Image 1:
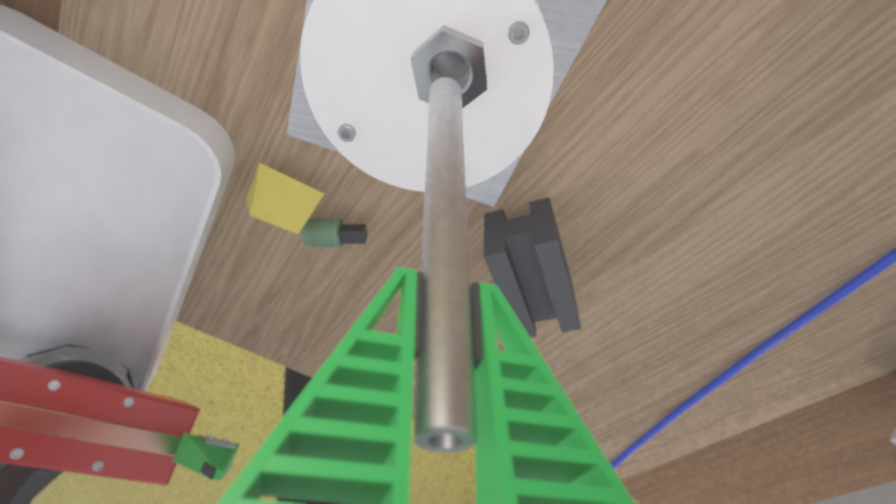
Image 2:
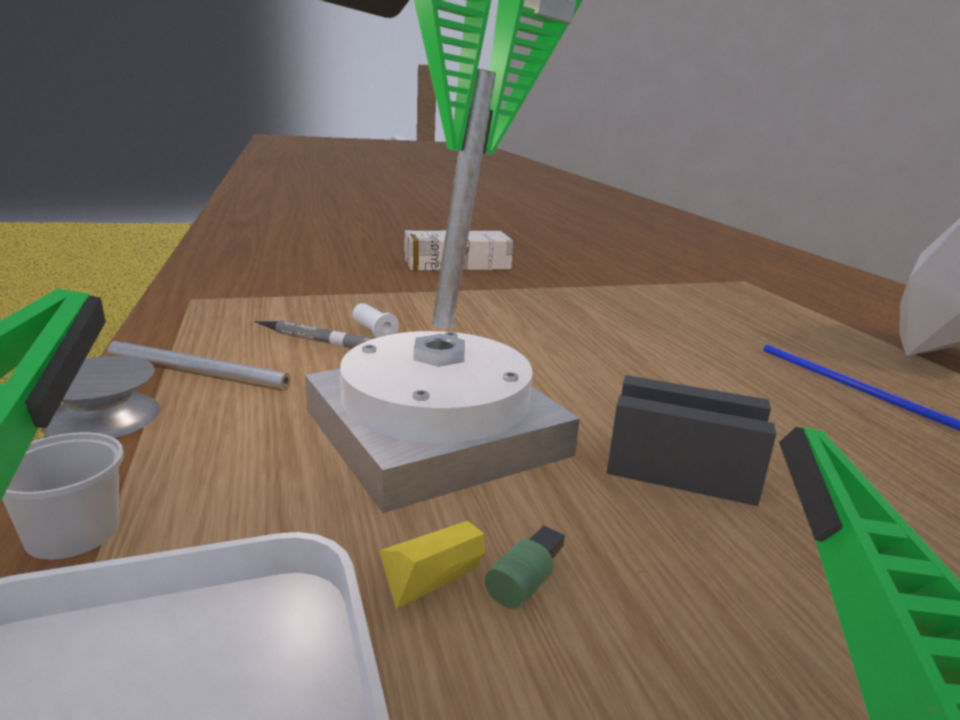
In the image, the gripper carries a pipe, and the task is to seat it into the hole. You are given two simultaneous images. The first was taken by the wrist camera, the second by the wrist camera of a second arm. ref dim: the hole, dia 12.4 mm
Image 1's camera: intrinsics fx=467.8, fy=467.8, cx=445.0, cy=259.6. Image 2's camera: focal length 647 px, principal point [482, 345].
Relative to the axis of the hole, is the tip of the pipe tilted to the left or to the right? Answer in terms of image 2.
Left

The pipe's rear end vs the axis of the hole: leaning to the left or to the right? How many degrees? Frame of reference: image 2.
7 deg right

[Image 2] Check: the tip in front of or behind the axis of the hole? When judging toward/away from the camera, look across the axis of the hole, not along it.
In front

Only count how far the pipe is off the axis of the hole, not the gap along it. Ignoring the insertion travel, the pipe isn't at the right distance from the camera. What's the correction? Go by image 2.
Move it farther from the camera.

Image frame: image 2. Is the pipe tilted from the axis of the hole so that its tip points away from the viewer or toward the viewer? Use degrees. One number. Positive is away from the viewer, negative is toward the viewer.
+1

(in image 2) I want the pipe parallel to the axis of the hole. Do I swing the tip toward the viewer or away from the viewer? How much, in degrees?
1 deg toward

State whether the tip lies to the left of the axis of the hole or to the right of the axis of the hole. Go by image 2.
Right

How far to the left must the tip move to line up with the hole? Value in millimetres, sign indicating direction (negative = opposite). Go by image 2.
+0.9
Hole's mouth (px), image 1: [449, 74]
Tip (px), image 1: [445, 92]
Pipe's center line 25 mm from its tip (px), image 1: [445, 140]
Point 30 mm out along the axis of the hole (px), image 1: [442, 117]
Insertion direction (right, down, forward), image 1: [0.07, -0.66, 0.75]
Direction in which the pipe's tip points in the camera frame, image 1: [0.00, -0.74, 0.68]
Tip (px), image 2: [442, 324]
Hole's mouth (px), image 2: [439, 343]
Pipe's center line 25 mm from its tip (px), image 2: [451, 268]
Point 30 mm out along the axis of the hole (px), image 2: [442, 277]
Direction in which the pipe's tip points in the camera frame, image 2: [-0.17, 0.91, 0.37]
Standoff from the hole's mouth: 9.7 mm
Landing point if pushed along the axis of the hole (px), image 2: [441, 345]
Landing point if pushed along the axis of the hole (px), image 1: [447, 80]

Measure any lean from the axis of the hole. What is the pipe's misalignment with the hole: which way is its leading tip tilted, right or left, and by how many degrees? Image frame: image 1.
Left, 5 degrees
